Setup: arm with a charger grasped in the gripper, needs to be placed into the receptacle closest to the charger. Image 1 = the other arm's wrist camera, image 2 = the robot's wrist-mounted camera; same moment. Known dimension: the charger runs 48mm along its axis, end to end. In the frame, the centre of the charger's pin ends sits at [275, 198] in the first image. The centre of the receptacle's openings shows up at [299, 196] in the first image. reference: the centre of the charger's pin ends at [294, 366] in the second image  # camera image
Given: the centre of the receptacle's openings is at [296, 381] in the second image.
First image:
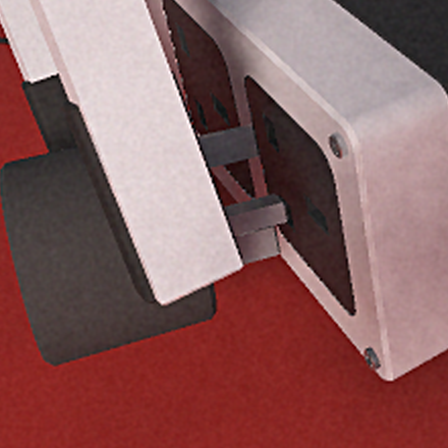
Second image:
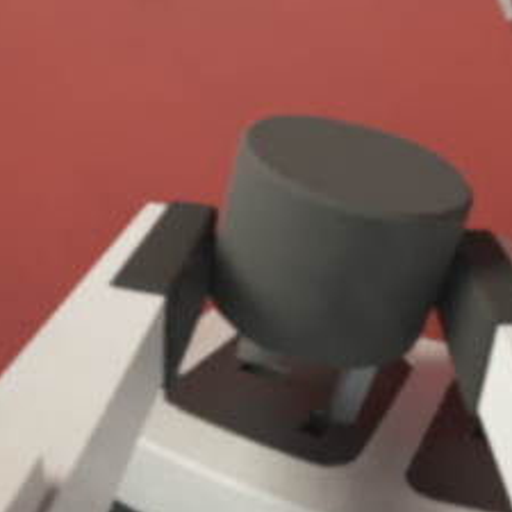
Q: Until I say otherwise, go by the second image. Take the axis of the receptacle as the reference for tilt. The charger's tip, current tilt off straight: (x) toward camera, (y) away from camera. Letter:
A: y
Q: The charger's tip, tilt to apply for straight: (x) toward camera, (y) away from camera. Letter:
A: x
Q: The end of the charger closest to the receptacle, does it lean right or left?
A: It leans left.
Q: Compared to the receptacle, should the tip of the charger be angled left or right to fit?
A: Right.
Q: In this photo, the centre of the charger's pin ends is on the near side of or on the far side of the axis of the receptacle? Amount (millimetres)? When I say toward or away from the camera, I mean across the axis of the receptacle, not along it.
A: 1.8 mm to the near side
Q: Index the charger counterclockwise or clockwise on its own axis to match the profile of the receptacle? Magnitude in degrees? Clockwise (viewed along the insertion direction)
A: 23 degrees clockwise
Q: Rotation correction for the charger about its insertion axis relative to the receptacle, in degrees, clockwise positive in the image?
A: +23
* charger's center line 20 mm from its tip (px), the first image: [175, 224]
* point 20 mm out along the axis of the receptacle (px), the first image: [208, 237]
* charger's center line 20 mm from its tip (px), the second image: [319, 289]
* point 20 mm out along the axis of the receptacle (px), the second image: [305, 299]
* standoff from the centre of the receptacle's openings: 5.1 mm
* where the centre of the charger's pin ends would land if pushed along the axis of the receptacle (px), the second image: [292, 385]
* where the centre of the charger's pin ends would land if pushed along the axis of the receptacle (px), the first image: [297, 188]
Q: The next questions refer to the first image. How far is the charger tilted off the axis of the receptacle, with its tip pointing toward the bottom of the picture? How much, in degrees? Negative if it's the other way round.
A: 10
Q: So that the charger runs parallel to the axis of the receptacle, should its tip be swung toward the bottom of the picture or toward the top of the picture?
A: up
